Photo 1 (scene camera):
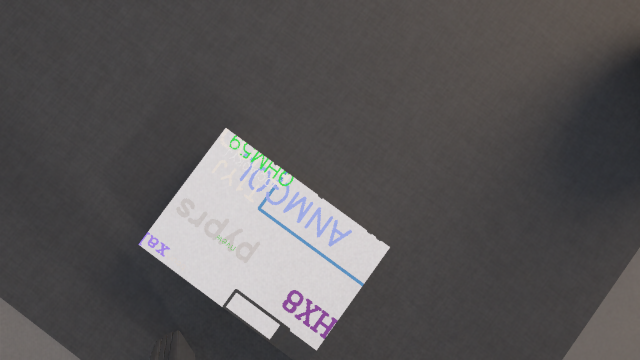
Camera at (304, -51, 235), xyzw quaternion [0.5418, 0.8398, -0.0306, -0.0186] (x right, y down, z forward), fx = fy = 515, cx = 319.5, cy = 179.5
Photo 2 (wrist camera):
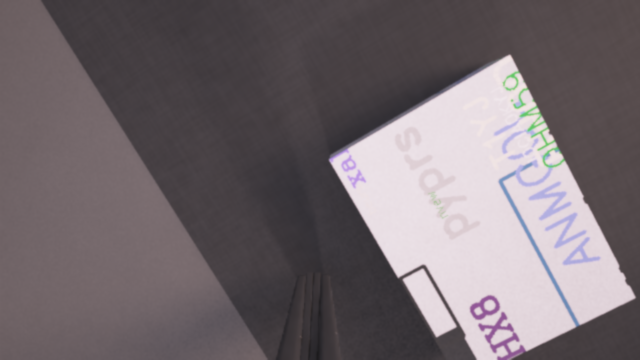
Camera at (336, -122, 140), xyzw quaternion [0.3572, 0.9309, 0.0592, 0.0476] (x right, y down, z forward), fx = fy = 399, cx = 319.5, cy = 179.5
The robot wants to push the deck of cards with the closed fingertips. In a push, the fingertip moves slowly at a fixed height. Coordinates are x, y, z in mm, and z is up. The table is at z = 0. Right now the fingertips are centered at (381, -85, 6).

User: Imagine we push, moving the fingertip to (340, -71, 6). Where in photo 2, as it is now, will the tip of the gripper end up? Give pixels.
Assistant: (431, 239)

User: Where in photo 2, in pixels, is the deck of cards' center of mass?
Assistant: (474, 222)

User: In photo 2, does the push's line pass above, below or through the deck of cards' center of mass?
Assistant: Through it

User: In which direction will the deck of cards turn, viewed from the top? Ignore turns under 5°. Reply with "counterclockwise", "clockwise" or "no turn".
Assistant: no turn
